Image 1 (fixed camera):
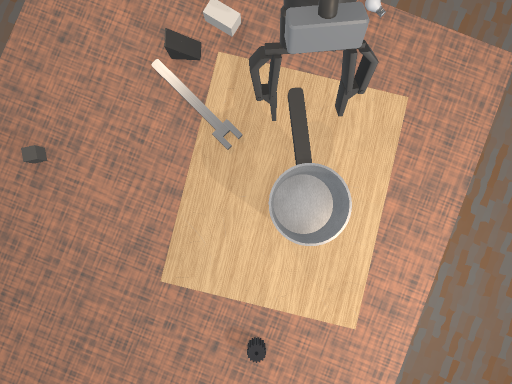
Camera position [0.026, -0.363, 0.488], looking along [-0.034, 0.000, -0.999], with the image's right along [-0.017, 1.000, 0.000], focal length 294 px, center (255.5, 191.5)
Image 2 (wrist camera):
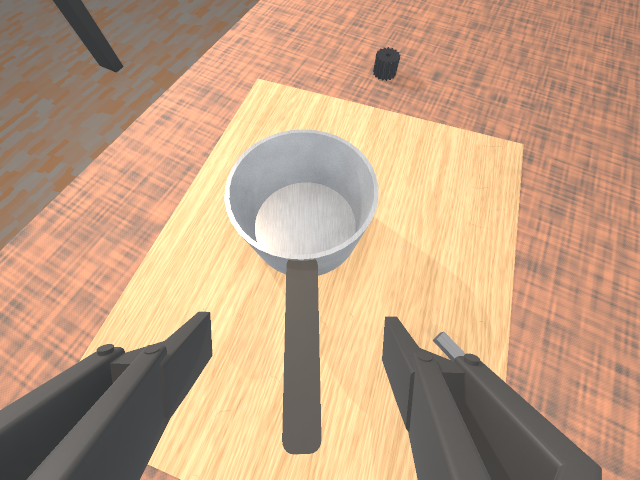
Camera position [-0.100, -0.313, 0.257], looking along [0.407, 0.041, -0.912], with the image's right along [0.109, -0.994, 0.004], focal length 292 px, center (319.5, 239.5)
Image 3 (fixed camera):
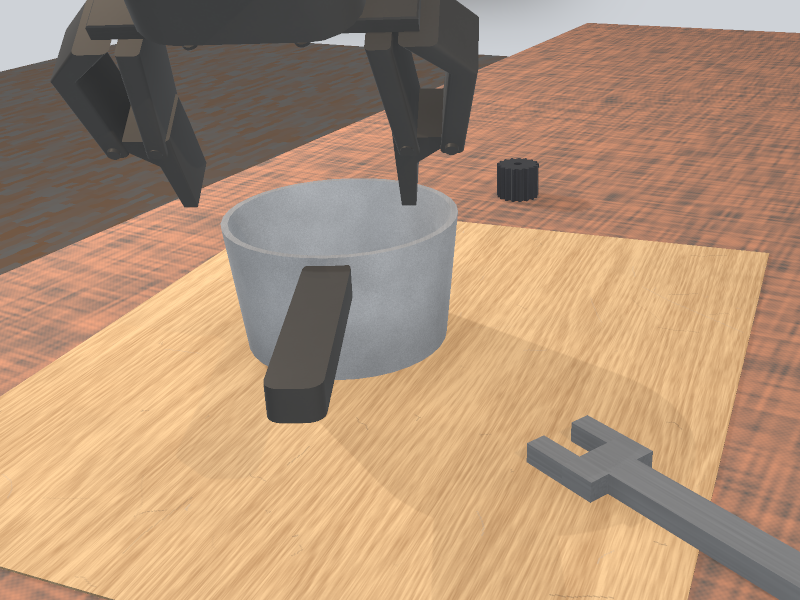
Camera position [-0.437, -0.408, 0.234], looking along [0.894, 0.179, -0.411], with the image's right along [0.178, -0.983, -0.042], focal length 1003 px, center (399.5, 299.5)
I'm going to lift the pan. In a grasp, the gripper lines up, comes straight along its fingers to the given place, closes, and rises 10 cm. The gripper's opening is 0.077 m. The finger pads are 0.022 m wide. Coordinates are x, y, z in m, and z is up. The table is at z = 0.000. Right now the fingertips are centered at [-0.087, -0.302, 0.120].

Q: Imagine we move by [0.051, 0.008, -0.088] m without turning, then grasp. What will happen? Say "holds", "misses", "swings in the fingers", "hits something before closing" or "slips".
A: holds

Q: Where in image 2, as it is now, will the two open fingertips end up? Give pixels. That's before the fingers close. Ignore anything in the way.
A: [255, 278] and [352, 281]

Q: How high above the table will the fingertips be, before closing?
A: 0.031 m

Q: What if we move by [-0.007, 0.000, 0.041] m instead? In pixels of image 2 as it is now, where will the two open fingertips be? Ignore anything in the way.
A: [161, 343] and [409, 350]

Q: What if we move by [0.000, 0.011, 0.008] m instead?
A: [180, 329] and [362, 334]
